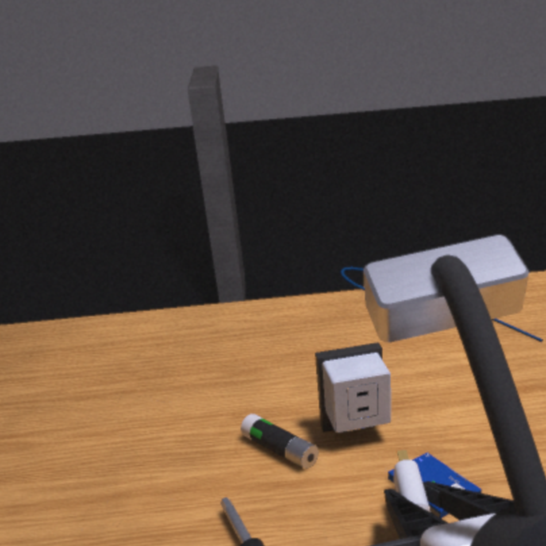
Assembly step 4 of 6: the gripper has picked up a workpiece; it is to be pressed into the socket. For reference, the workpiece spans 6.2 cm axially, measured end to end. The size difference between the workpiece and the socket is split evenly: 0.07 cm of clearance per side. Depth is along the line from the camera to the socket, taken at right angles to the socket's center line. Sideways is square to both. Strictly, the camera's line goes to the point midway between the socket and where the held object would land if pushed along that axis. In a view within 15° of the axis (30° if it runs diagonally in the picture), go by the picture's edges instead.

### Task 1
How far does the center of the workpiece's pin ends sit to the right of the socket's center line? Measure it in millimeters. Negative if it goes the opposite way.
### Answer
5
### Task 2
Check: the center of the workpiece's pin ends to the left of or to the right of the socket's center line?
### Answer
Right
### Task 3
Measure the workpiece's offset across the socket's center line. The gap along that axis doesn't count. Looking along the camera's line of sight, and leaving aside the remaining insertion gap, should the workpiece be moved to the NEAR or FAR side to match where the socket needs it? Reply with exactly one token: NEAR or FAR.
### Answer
NEAR
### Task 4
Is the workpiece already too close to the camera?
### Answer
No
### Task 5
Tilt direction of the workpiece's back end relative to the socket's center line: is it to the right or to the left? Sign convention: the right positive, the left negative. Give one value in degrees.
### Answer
-8.8
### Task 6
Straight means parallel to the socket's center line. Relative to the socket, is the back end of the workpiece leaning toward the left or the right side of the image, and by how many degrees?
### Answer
Toward the left side, 8.8 degrees
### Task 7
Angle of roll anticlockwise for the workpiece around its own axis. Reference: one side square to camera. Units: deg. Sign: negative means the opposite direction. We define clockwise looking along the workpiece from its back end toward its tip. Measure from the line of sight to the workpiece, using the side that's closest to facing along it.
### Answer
-11.3
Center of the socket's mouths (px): (363, 401)
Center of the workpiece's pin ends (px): (401, 458)
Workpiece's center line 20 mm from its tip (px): (406, 477)
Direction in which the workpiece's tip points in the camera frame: [-0.07, -0.55, 0.83]
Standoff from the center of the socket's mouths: 52 mm
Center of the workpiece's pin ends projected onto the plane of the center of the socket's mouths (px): (378, 417)
